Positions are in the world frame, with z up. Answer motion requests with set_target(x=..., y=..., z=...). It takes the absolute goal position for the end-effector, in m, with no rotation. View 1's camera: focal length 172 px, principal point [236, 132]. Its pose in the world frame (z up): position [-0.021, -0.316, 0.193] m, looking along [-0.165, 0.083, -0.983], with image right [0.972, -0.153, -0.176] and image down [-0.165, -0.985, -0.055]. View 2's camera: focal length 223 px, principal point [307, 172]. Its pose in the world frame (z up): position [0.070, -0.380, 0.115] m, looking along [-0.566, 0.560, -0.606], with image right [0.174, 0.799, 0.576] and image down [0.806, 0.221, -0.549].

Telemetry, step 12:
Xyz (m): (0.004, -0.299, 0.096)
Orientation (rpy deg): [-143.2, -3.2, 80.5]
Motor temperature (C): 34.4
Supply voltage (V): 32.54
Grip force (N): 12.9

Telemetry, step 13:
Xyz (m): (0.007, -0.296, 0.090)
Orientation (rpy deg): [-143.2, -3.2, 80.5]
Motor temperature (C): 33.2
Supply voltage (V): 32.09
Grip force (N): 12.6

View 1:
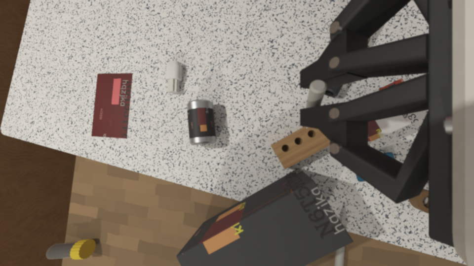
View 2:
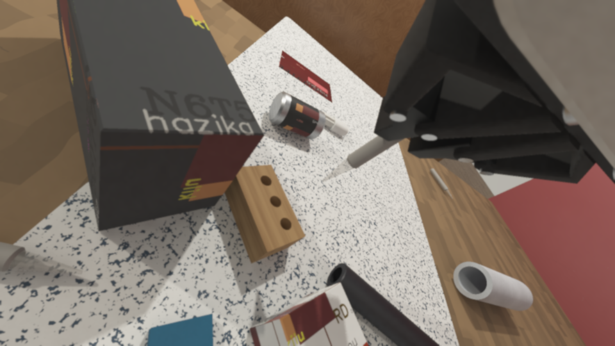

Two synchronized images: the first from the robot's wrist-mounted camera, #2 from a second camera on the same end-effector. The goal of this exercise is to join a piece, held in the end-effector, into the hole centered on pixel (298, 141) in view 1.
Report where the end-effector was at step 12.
(0.004, -0.299, 0.096)
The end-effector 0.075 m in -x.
set_target(x=-0.068, y=-0.296, z=0.090)
